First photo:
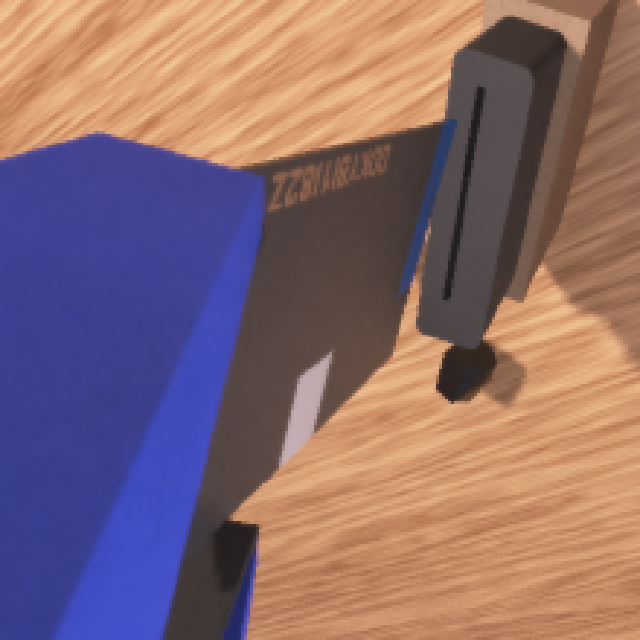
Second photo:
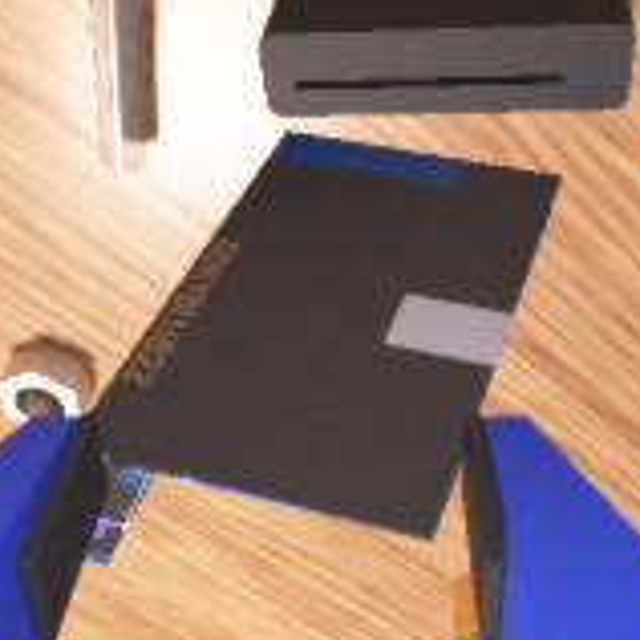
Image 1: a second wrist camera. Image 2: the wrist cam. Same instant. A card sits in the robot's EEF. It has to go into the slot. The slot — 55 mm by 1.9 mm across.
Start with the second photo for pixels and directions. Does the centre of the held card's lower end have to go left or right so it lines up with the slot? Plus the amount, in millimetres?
left, 0.3 mm

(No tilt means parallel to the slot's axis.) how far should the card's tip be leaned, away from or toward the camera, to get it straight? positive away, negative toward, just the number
+3°

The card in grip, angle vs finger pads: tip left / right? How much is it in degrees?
right, 18°

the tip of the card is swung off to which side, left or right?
right

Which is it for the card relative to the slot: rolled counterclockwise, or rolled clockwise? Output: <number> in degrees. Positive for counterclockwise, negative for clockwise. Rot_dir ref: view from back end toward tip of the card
-4

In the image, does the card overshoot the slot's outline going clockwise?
Yes.
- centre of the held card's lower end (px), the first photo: [420, 246]
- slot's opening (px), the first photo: [461, 204]
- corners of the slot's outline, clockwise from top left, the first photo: [476, 88], [485, 91], [449, 299], [442, 297]
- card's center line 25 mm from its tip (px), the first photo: [376, 276]
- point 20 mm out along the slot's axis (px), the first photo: [434, 239]
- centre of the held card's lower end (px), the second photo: [420, 153]
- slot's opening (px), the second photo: [428, 82]
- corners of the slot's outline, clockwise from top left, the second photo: [297, 81], [563, 74], [562, 83], [298, 90]
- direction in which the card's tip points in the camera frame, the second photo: [0.31, -0.71, 0.63]
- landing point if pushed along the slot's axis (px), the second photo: [428, 89]
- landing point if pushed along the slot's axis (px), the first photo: [455, 202]
